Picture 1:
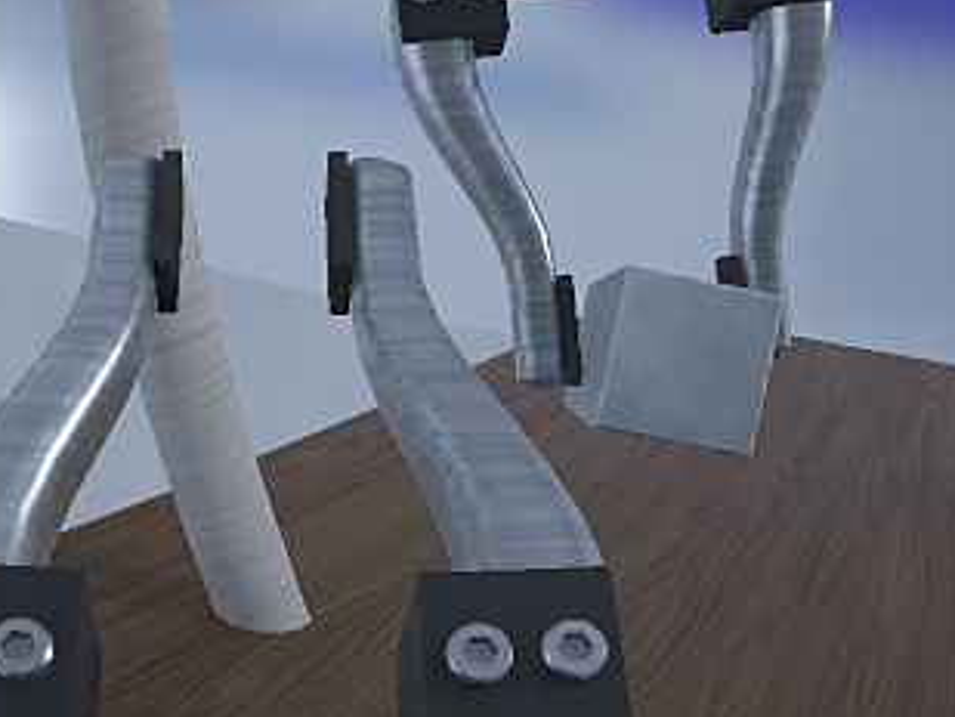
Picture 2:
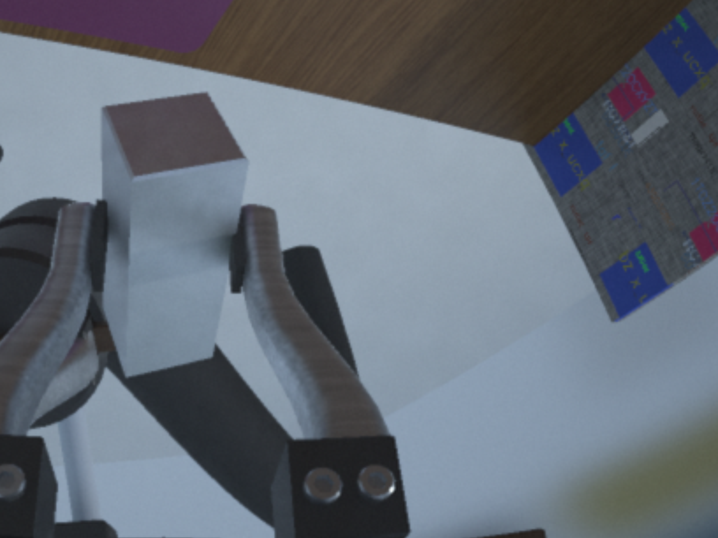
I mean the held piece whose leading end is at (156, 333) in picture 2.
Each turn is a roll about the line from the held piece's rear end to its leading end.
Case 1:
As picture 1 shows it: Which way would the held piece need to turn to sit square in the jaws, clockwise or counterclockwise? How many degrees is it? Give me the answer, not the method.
counterclockwise, 18°
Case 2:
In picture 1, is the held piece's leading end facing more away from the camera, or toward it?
toward
